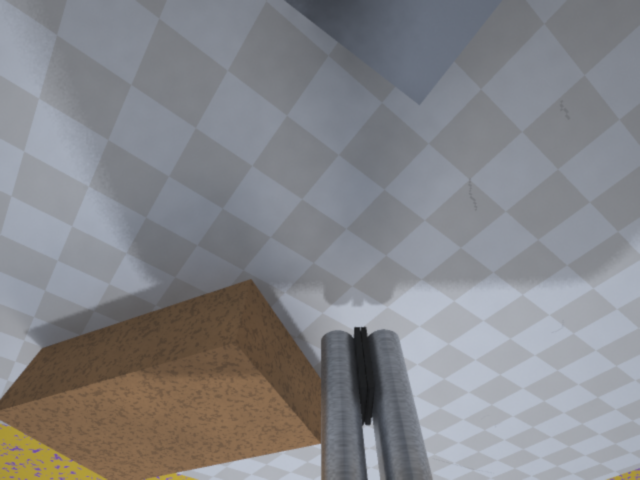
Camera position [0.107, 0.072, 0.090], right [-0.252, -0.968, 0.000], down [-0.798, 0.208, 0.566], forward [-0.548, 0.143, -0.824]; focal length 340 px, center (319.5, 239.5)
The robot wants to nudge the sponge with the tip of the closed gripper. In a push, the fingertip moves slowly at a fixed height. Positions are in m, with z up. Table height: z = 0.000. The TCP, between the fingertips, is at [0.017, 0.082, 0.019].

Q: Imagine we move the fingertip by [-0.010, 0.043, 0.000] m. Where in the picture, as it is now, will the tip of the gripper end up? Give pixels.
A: [245, 383]

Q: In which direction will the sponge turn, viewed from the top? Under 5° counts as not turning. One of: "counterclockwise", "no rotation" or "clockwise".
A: no rotation
